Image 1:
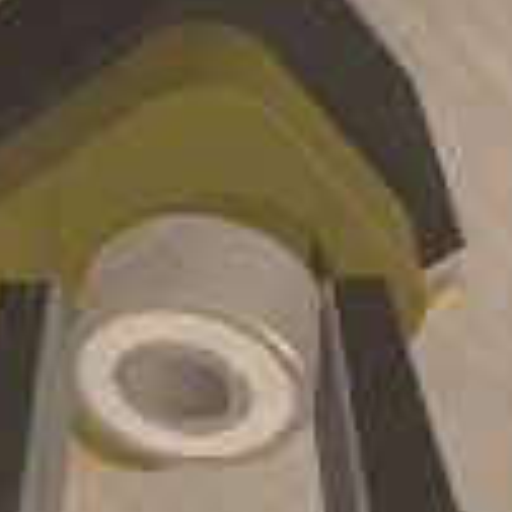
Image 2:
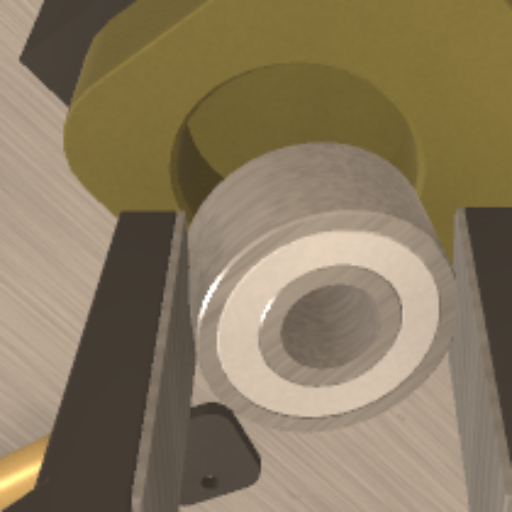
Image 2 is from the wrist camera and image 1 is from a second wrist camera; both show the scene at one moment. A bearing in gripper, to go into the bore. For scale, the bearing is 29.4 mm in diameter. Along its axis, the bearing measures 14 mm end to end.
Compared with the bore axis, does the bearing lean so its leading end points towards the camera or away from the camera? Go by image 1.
Towards

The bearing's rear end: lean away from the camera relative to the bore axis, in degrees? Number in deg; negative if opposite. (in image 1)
3

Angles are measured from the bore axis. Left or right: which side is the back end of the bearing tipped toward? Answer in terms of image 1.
Left

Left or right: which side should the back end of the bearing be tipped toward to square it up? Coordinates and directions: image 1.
Right

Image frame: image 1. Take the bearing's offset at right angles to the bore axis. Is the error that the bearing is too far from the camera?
No

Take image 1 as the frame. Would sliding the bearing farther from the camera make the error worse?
No

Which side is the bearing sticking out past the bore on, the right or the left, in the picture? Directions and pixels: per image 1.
left

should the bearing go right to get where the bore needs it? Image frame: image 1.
yes
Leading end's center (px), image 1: [205, 308]
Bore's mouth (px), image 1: [212, 292]
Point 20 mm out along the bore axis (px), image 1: [214, 402]
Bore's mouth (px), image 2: [297, 172]
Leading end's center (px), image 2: [306, 249]
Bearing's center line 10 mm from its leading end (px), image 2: [324, 305]
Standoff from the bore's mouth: 8.5 mm
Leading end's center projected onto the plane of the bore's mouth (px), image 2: [306, 204]
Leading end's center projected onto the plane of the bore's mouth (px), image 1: [204, 263]

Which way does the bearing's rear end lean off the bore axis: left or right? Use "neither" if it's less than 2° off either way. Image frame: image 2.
Right
